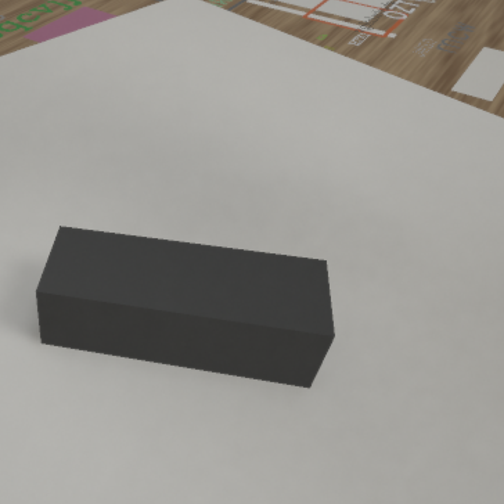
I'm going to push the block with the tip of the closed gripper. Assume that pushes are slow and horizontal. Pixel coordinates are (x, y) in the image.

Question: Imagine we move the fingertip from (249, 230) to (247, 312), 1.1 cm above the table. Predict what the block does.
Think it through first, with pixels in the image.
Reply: In the image, it goes mostly down.
The center of mass is at (179, 303). Projected to the push's height, it's at (178, 308).
The push's line passes right of the center of mass.
Pushing down, right of the center of mass, turns it clockwise.
Answer: It slides, and turns clockwise by about 25° (seen from above).
